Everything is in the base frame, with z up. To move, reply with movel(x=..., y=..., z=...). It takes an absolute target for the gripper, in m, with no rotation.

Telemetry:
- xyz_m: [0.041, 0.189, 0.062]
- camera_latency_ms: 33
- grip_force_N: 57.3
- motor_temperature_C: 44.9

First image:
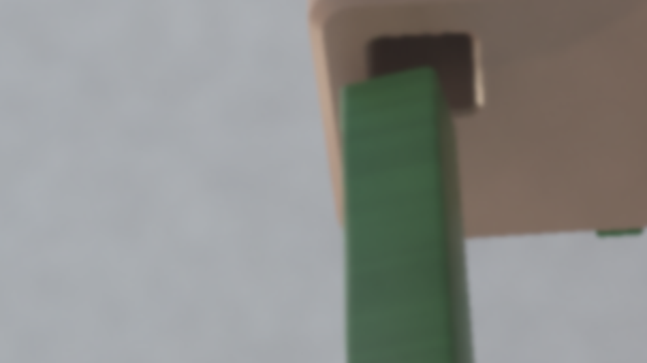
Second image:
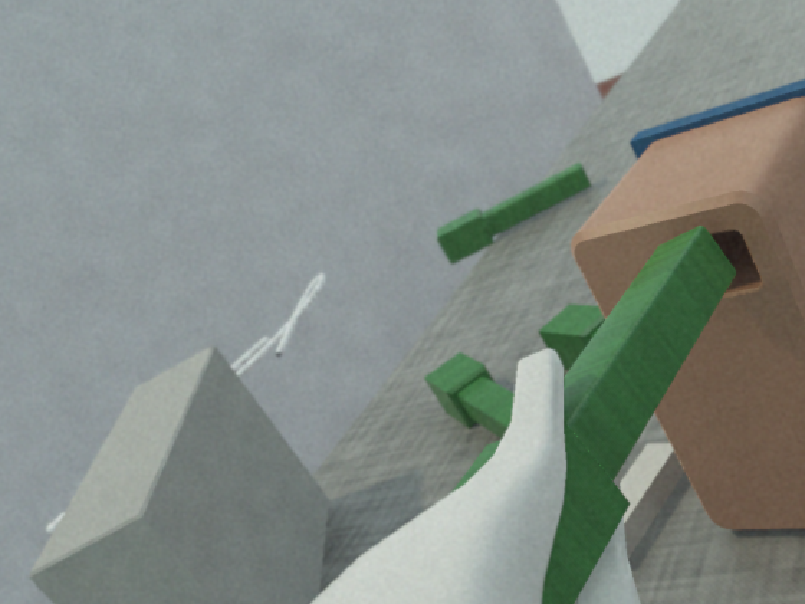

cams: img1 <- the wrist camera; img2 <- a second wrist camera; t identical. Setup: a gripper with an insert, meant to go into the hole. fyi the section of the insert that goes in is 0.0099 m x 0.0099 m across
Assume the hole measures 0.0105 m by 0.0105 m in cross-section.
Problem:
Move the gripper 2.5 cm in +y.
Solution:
movel(x=0.041, y=0.214, z=0.062)
